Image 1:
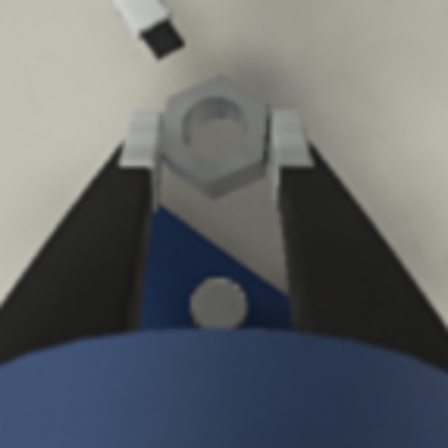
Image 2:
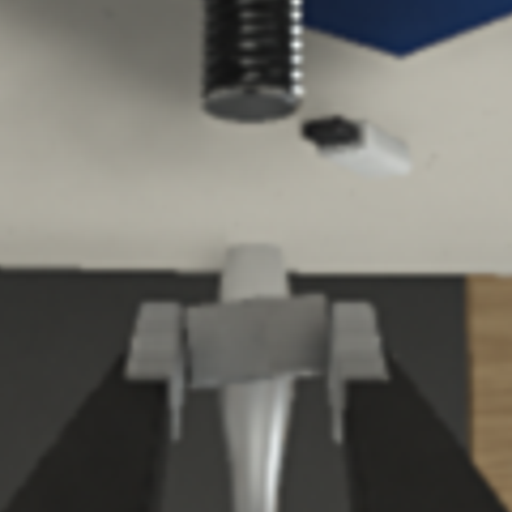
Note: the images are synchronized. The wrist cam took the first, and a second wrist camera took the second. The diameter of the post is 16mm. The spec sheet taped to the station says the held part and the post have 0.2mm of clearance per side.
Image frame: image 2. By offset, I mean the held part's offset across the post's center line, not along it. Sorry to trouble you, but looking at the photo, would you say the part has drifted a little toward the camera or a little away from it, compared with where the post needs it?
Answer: away

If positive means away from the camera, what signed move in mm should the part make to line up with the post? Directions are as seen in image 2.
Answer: -37.2 mm

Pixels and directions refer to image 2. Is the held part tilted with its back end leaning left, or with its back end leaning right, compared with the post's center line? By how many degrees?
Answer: 7° right

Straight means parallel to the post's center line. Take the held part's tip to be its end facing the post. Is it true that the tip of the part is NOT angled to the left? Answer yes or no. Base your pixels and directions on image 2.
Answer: no
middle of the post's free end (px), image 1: (218, 304)
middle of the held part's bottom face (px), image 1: (220, 147)
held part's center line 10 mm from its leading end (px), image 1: (215, 132)
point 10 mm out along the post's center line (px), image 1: (219, 298)
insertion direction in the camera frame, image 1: [0.00, 0.51, 0.86]
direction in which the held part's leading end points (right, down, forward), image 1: [0.11, 0.51, 0.85]
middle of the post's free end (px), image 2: (250, 109)
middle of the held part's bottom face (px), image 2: (250, 306)
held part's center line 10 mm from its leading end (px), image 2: (256, 359)
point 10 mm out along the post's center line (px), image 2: (250, 171)
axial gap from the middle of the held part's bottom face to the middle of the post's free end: 26.6 mm
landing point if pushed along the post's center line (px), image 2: (250, 169)
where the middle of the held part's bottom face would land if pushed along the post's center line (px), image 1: (219, 181)

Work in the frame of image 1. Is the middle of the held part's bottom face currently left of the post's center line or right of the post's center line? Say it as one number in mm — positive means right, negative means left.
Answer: +0.2

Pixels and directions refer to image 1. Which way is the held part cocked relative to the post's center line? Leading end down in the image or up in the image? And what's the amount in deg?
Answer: 0°
